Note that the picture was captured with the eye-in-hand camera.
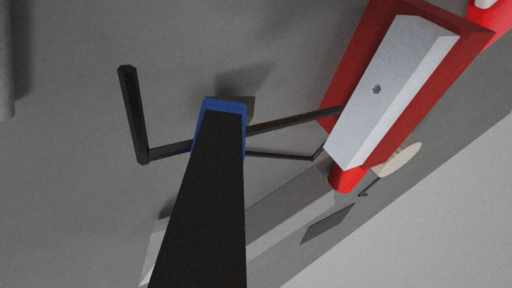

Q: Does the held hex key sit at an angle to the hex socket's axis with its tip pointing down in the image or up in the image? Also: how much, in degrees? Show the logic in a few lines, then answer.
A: Tip at (340, 109)
50 mm back along its center line: (208, 141)
If it were straight, that would be at (207, 135)
The difference has a component of 5.9 px down in the image
At about 3.74 px/mm, that's 5.9 / 3.74 = 1.6 mm
Its tail end leans asin(1.6 / 50) = 2° that way, so its tip points up in the image
Final answer: 2° up

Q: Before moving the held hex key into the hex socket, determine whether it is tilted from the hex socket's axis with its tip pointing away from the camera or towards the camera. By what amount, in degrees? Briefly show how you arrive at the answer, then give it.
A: If it were straight, the held hex key would be seen about 43° from end-on
It's seen about 43° from end-on
Its tail end leans 43 - 43 = 0°
Final answer: 0°

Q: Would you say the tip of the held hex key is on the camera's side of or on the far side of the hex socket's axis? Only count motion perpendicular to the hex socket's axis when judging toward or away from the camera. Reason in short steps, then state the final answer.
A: Tip at (340, 109), hex socket at (376, 88)
Gap along the axis ≈ 15.7 mm
Pushed straight in, it lands at (368, 103)
Its miss has a component of 9.0 px away from the camera
Scale that way ≈ 2.37 px/mm
Offset = 9.0 / 2.37 = 3.8 mm
Final answer: Far side

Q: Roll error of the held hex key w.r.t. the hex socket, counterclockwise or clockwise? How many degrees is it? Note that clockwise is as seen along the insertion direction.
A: Unclear from this view: somewhere between 10° clockwise and 21° counterclockwise. I'd look again from closer, or from another side.

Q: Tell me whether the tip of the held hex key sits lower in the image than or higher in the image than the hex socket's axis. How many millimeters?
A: 5.0 mm lower

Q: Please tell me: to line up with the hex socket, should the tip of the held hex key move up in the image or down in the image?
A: Up

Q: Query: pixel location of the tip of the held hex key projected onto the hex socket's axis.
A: (346, 93)
